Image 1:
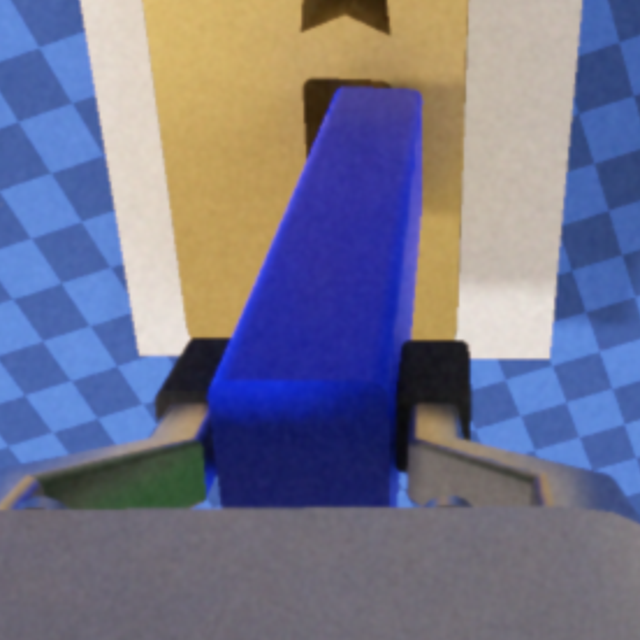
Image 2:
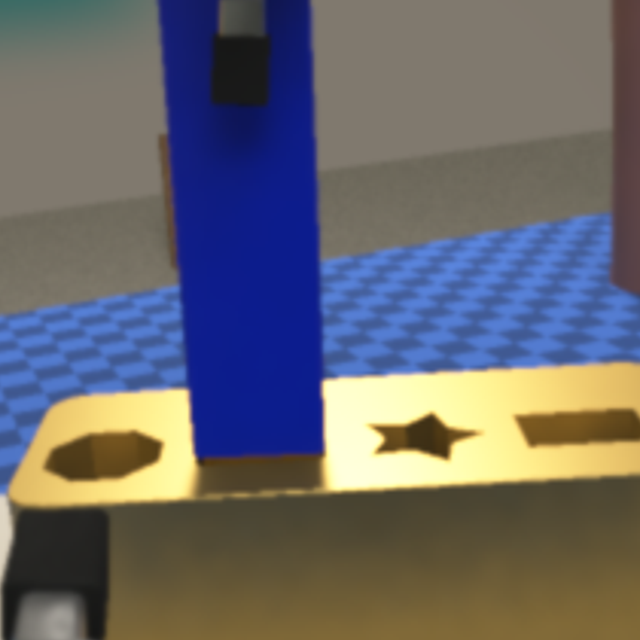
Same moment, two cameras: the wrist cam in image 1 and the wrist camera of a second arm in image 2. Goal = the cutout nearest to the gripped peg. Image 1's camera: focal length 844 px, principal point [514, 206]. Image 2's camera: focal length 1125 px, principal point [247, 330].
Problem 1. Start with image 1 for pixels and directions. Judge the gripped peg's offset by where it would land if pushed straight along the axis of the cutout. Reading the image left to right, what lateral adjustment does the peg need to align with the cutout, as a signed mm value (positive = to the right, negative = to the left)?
-7.6 mm
